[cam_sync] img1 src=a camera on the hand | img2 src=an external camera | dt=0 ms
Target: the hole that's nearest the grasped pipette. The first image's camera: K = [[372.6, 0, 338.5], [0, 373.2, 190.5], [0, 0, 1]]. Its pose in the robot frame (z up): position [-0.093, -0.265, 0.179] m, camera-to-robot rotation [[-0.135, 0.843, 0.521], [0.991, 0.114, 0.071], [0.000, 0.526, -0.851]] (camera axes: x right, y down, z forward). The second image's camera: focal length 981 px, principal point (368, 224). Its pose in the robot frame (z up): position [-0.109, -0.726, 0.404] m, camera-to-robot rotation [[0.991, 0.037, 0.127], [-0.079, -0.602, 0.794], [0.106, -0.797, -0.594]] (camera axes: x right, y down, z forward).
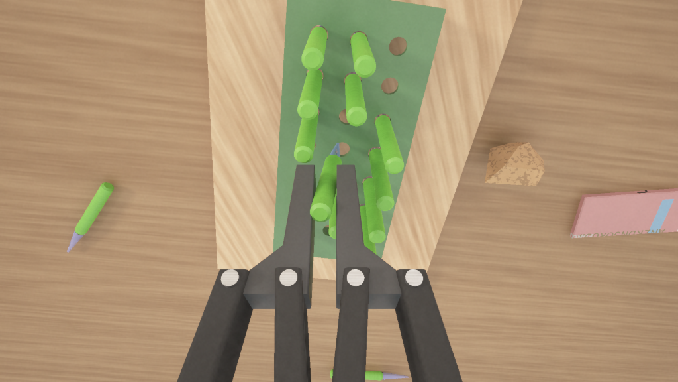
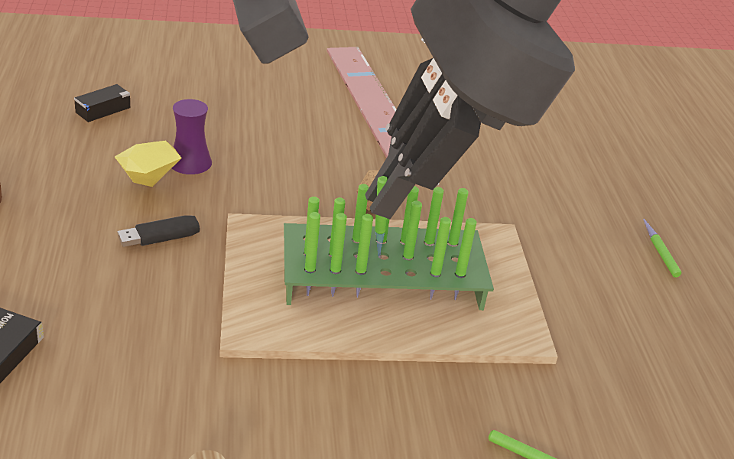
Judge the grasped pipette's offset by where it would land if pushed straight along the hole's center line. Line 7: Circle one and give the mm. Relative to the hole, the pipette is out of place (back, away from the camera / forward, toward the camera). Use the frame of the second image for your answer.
Forward, toward the camera, 3 mm
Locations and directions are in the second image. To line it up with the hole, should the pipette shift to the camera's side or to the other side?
the other side
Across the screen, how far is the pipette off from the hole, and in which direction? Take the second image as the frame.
3 mm to the left
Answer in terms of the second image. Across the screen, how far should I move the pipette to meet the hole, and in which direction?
3 mm to the right
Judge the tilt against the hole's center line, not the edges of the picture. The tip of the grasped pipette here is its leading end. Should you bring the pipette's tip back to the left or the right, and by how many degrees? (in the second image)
The left, 3.6°
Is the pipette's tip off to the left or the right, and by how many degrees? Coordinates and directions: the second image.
The right, 3.6°
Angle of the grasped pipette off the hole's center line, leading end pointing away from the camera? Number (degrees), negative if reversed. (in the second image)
6.1
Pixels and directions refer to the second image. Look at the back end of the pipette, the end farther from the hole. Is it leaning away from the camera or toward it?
Toward it
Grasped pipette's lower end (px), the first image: (338, 143)
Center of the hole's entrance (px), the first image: (342, 149)
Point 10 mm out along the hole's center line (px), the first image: (342, 159)
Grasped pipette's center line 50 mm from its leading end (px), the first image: (325, 195)
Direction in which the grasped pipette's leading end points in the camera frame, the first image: [0.08, -0.44, 0.89]
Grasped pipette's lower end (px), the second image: (378, 256)
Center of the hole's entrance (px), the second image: (383, 256)
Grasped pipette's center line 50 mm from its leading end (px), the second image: (382, 194)
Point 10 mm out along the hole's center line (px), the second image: (385, 243)
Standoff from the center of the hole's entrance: 2 mm
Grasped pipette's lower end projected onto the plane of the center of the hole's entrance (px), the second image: (378, 258)
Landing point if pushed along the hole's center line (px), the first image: (338, 142)
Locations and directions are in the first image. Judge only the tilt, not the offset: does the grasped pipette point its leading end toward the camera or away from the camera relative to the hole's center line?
Away
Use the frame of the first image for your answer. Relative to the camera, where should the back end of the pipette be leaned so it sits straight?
Away from the camera
